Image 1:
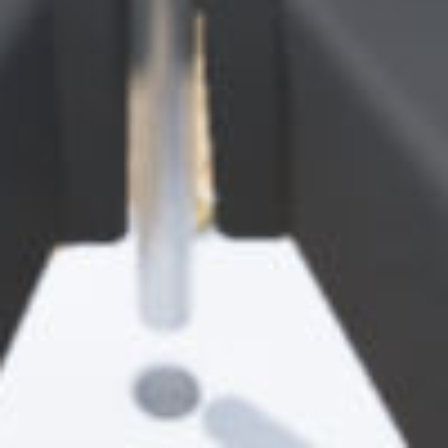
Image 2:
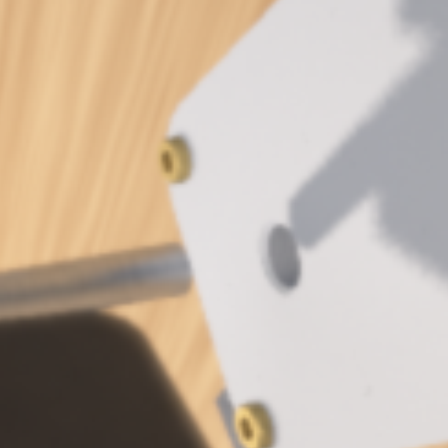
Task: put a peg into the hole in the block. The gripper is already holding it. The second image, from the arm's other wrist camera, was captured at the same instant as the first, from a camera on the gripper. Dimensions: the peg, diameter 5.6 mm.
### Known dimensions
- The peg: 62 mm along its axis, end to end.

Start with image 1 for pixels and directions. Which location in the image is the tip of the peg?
(165, 309)
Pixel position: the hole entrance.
(168, 388)
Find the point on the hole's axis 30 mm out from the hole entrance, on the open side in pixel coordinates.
(157, 167)
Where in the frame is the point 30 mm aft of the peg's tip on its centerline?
(162, 68)
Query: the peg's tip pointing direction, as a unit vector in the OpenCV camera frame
[0.04, 0.81, 0.58]
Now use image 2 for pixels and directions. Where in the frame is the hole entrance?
(279, 257)
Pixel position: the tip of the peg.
(179, 268)
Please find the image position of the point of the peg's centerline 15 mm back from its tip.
(37, 291)
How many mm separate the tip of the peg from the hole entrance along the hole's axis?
9.9 mm
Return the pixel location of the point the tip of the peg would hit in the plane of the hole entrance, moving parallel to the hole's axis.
(272, 251)
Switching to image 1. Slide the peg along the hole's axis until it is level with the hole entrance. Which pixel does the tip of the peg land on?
(168, 376)
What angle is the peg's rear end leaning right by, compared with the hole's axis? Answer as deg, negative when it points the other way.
+1.4
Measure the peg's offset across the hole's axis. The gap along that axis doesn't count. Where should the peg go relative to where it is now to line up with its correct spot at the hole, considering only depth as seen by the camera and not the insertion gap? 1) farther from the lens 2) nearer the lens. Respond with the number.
2
